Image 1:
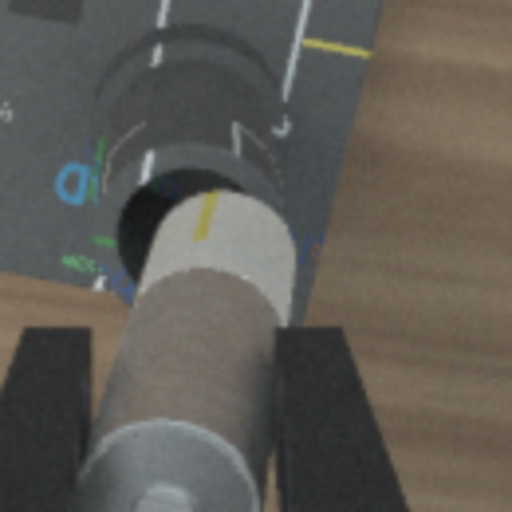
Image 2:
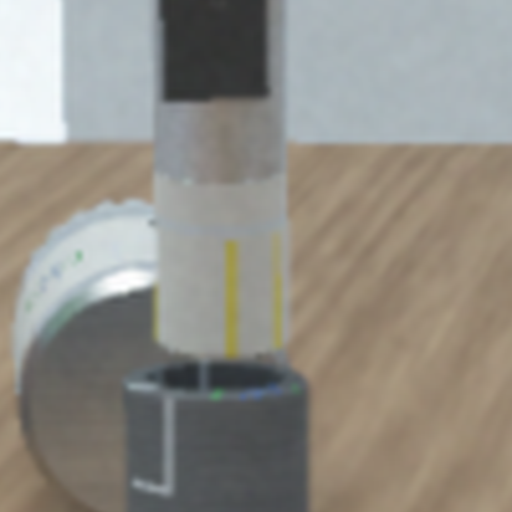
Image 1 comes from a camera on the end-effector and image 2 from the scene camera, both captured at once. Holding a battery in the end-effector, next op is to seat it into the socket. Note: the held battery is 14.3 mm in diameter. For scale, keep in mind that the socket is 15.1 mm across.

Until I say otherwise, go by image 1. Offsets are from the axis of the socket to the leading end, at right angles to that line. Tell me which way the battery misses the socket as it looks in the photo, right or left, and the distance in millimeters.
Right, 3.4 millimeters

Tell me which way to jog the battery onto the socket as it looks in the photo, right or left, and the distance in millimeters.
Left, 3.4 millimeters

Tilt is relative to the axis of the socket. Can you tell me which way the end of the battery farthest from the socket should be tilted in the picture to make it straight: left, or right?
Right

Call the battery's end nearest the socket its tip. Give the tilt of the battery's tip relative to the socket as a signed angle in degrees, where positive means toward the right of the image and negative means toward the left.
+6.1°

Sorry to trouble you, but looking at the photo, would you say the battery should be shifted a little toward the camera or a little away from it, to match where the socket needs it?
toward

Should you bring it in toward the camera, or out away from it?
In toward the camera
